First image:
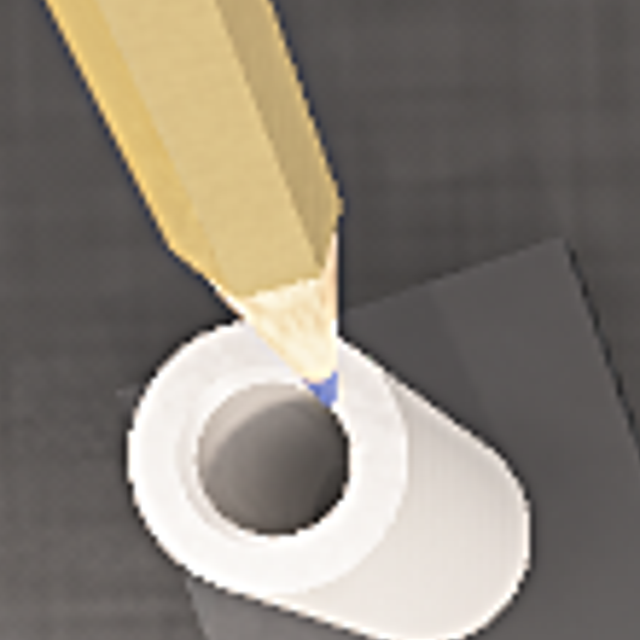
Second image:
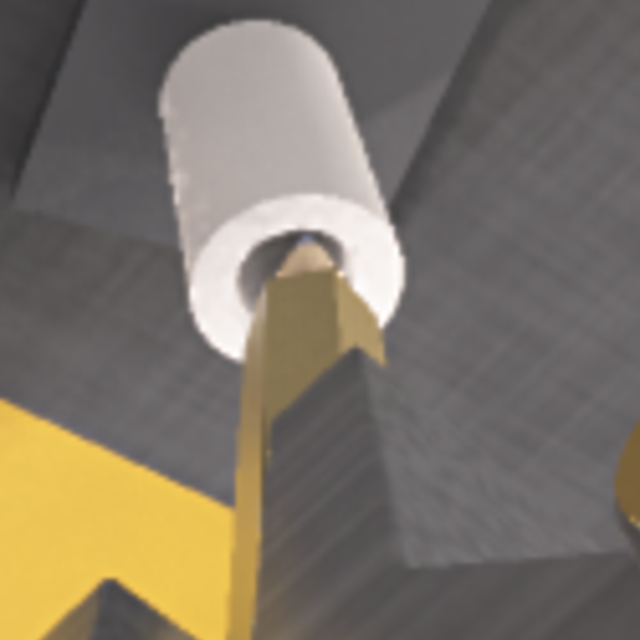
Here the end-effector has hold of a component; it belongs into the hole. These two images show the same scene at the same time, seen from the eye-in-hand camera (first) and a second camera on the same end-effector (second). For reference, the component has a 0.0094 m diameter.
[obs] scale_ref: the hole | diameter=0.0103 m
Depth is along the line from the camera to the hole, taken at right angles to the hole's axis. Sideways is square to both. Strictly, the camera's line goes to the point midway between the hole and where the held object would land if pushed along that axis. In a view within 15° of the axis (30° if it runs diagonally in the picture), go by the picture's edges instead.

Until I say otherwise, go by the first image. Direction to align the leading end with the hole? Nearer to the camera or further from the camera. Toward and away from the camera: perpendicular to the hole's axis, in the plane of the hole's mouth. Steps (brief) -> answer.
The first image: leading end at (330, 399), hole at (269, 456)
The second image: leading end at (307, 240), hole at (297, 285)
Let g be the gap along the axis, d the offset away from the first image's camera, and s the offset downward in the first image
s ≈ -5.2 mm
In the first image it looks -1.6 mm out along the axis: 0.39 g + 0.92 d + 0.04 s = -1.6
In the second image it looks -3.3 mm out along the axis: 0.61 g + 0.09 d + 0.79 s = -3.3
Solving: g = 1.7 mm, d = -2.2 mm
So: further
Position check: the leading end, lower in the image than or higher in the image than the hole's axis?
higher
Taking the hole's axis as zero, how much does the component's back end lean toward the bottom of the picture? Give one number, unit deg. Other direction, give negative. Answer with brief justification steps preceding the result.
Leading end at (330, 399)
30 mm back along its center line: (204, 102)
If it were straight, that would be at (118, 263)
The difference has a component of 184.8 px toward the top of the picture
At about 19.8 px/mm, that's 184.8 / 19.8 = 9.3 mm
Its back end leans asin(9.3 / 30) = 18° that way, so its leading end points toward the bottom of the picture
So: -18
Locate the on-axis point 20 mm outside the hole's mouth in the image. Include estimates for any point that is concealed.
(131, 385)
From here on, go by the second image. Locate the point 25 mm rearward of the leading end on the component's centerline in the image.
(313, 361)
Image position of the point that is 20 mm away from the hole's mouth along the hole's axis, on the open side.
(339, 446)
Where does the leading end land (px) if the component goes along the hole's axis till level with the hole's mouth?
(303, 228)
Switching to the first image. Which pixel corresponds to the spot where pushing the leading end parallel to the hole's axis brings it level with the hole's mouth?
(339, 405)
